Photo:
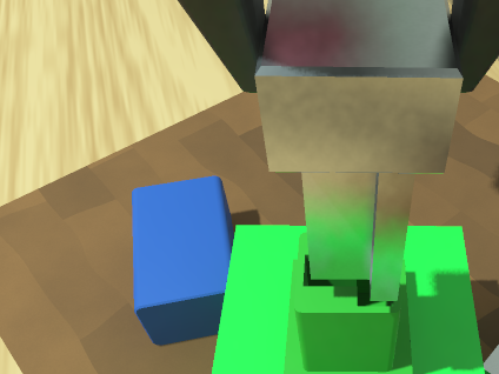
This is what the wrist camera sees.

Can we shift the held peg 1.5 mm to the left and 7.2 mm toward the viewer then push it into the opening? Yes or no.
No. That move goes the wrong way. Shift the held peg 1.5 mm to the left and 7.2 mm away from the viewer. Then guide it straight in.

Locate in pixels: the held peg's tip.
[353, 266]

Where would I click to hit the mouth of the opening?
[347, 270]

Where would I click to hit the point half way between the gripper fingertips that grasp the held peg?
[357, 83]

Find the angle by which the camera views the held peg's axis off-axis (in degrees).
39°

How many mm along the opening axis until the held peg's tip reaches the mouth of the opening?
10.6 mm
